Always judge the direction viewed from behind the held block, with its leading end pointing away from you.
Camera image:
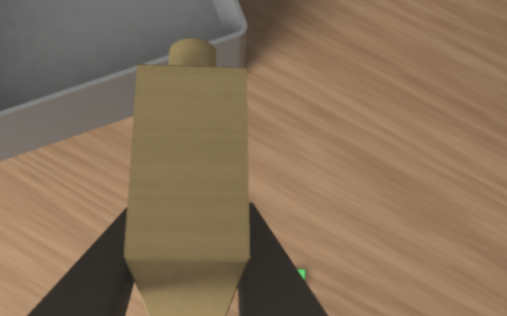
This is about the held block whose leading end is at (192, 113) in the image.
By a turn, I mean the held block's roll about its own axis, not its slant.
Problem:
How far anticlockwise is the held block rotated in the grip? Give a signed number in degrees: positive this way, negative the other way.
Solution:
-4
